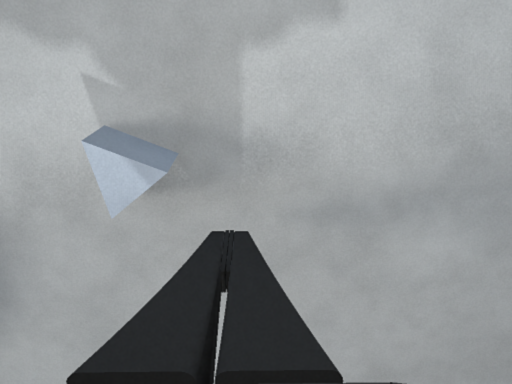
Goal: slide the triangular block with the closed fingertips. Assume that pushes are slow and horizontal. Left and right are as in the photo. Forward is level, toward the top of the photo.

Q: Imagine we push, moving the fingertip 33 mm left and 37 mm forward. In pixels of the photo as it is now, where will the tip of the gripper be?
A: (140, 156)

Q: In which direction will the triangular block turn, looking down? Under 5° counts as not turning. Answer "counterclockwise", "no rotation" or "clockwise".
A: counterclockwise
